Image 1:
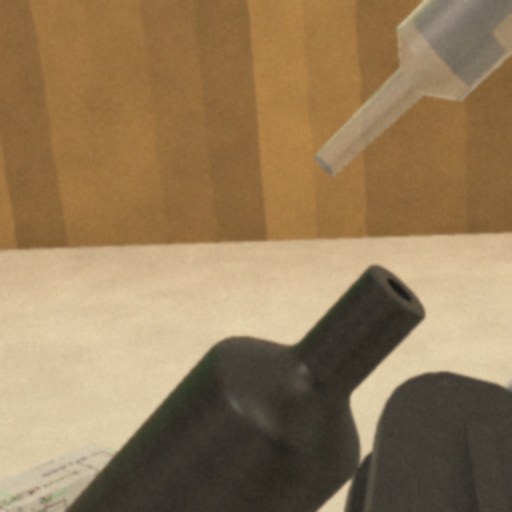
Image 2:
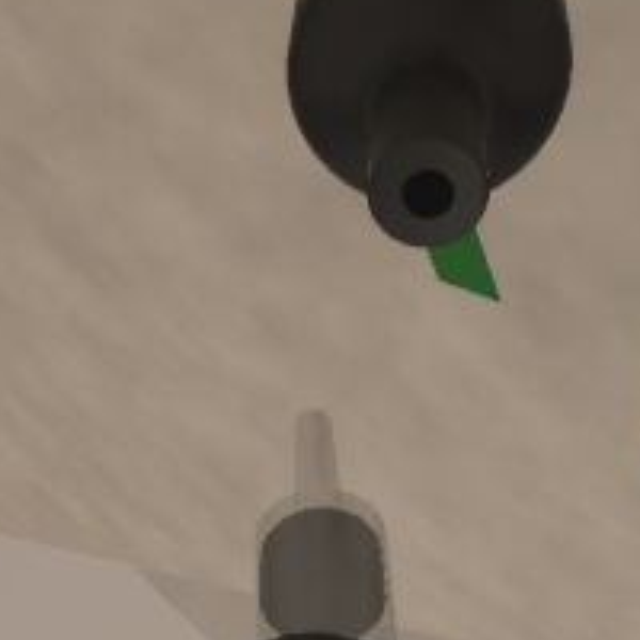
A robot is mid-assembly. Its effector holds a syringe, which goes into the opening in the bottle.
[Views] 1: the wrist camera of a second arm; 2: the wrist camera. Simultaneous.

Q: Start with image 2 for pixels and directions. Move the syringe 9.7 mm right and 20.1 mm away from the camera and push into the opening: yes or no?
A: No. That move goes the wrong way. Tilt the syringe's rear end 5° left, pivoting on its tip. Move the syringe 9.7 mm right and 20.1 mm towards the camera. Then push it straight in.
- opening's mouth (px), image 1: (399, 289)
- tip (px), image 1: (324, 165)
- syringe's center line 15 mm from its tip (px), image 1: (407, 85)
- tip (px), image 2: (313, 424)
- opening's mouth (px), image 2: (428, 194)
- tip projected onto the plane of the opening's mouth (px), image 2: (318, 376)
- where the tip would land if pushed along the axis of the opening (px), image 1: (284, 211)
